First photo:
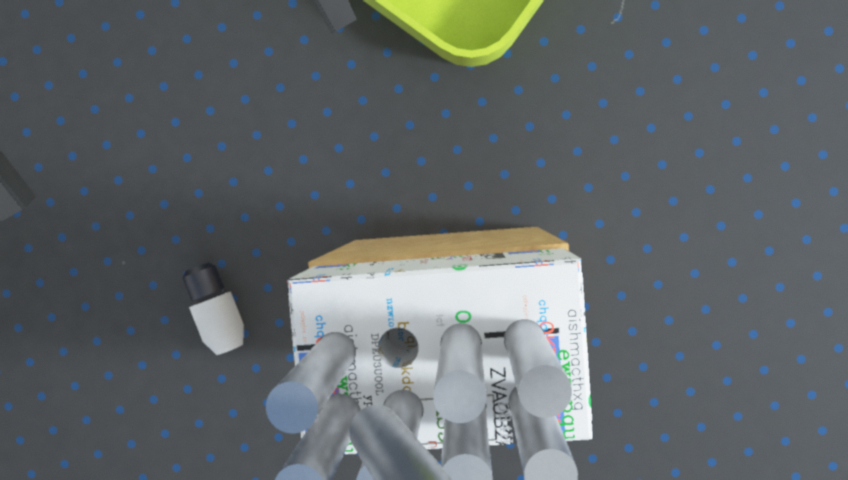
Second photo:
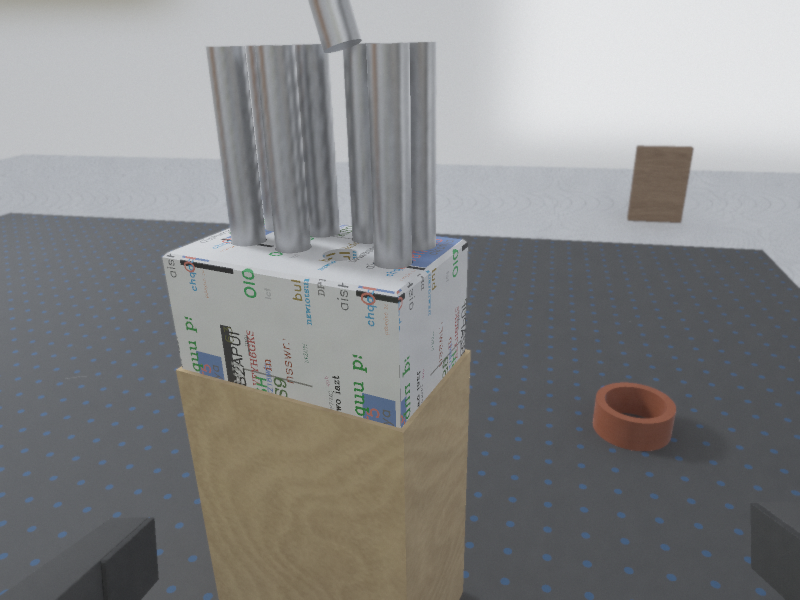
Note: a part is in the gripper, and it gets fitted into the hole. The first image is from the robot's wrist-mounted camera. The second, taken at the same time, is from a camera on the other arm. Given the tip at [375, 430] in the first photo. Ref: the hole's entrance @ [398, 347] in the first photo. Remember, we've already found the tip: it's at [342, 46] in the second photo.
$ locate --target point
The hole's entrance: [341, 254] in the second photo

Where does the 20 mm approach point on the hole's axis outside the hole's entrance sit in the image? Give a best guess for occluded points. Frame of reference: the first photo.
[390, 365]
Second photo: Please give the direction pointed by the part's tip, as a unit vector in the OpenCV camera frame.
[0.29, 0.93, 0.24]
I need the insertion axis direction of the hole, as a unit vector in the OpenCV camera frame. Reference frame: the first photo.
[0.05, -0.06, 1.00]
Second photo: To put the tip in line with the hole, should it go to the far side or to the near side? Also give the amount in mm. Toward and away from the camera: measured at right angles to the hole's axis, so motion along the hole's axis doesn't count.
4.3 mm to the near side
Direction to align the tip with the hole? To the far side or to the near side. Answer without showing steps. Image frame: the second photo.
Near side
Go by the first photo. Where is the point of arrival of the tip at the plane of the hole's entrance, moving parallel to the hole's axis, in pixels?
[397, 369]
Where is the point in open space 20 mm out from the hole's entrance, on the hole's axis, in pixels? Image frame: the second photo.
[336, 178]
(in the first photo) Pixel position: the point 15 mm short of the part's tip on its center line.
[393, 456]
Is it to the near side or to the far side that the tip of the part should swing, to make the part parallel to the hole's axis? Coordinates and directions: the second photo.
Far side
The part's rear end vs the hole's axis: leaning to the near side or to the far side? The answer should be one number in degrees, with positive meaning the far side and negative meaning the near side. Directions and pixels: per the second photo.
11
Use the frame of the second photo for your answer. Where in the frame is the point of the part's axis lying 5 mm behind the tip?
[336, 24]
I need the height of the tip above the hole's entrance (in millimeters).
50.3
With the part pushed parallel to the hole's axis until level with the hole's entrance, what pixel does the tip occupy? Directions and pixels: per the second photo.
[353, 248]
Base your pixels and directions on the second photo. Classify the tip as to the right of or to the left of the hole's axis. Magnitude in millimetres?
3.2 mm right
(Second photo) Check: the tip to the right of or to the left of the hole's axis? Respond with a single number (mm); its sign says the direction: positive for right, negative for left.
3.2
